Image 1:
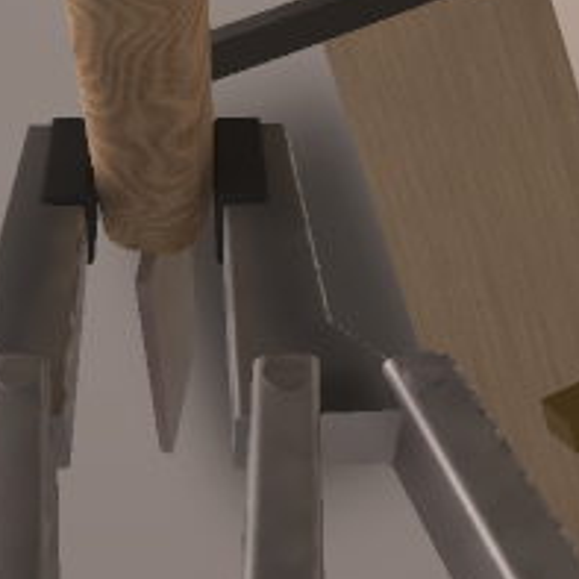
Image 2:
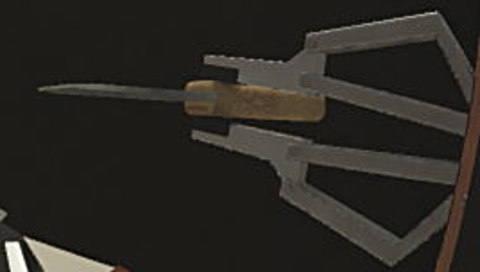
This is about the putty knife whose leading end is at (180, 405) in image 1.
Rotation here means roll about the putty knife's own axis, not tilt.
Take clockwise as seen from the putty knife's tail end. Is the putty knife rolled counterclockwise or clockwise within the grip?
clockwise
